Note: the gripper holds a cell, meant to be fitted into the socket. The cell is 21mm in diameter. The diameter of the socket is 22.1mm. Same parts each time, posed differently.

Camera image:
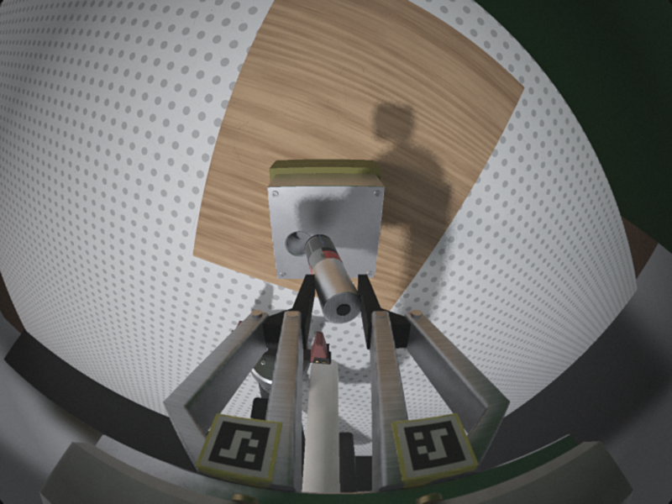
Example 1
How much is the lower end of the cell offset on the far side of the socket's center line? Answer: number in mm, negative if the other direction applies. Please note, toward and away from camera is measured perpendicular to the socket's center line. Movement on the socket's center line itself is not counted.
-12.1

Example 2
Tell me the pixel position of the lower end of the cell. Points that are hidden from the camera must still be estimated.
(318, 247)

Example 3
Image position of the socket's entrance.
(299, 244)

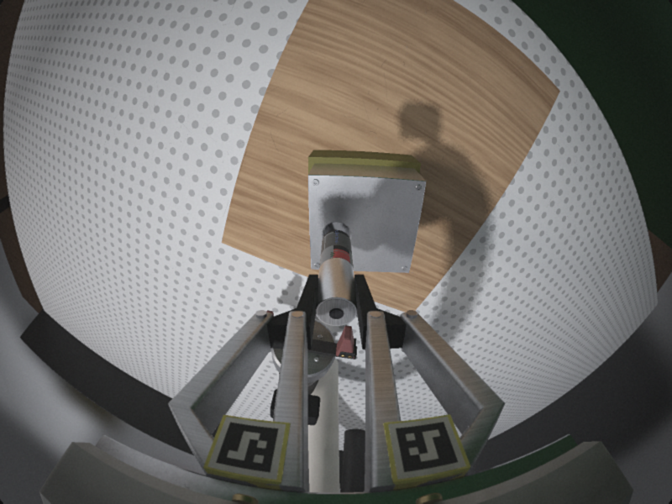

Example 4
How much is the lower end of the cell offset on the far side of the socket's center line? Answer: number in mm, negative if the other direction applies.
-6.4

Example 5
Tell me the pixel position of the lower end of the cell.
(336, 242)

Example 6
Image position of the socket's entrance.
(336, 235)

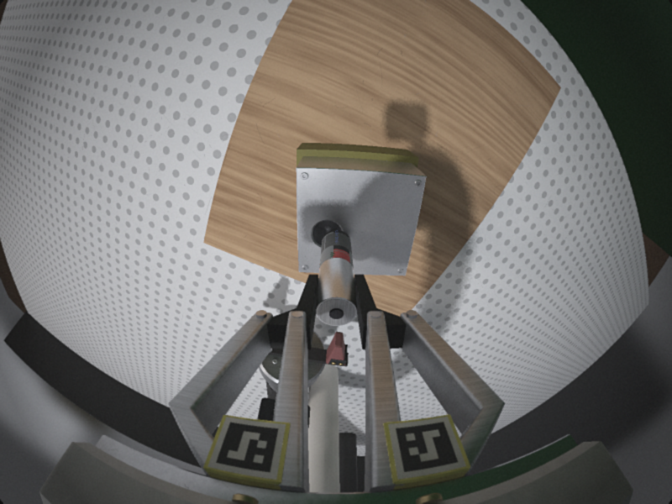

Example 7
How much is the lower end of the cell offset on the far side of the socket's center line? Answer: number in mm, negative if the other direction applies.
3.1

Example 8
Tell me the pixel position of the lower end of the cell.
(336, 242)

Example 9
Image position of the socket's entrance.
(327, 234)

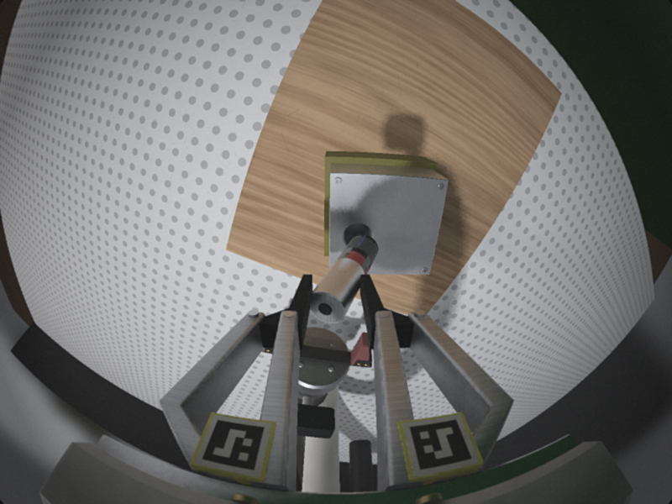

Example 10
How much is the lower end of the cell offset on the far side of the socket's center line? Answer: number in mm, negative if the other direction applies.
0.7

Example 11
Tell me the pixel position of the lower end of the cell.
(364, 247)

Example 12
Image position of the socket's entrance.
(358, 236)

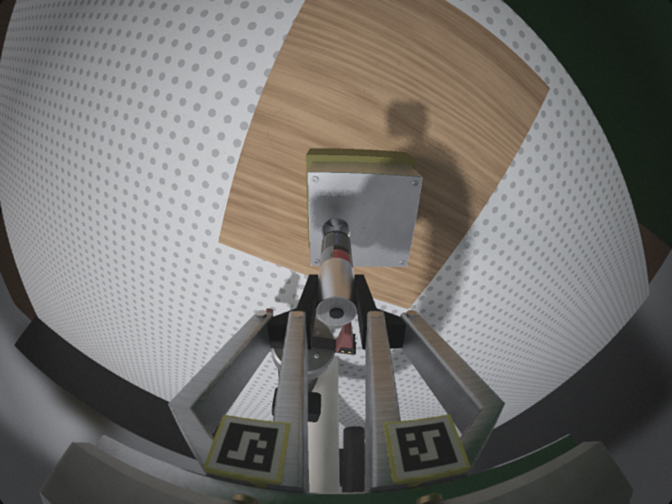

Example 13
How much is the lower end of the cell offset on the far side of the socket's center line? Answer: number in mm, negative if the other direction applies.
-4.8

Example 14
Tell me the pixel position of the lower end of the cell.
(336, 243)

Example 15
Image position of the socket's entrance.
(336, 231)

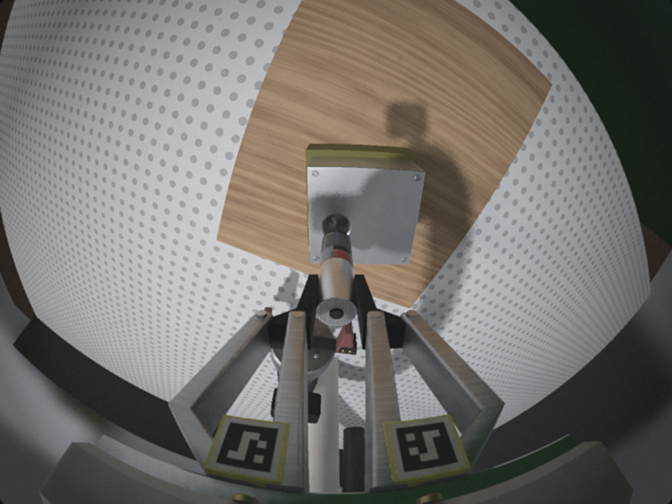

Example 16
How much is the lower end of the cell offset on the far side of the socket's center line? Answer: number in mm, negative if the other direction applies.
0.0

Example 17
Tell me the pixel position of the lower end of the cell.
(336, 242)

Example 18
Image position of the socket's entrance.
(336, 227)

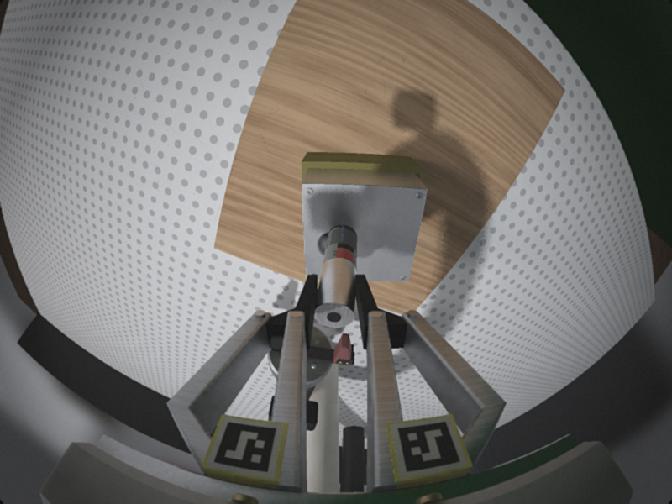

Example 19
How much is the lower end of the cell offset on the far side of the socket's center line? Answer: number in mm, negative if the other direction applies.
-13.5

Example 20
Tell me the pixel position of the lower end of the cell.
(342, 237)

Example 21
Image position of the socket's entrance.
(332, 245)

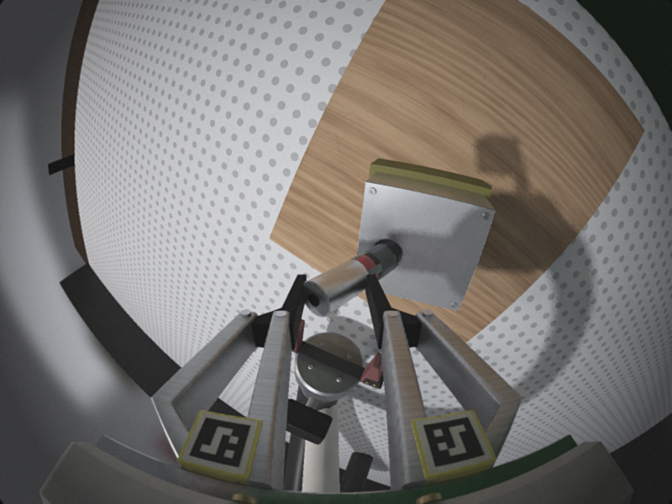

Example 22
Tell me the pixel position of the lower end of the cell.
(385, 257)

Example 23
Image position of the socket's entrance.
(386, 253)
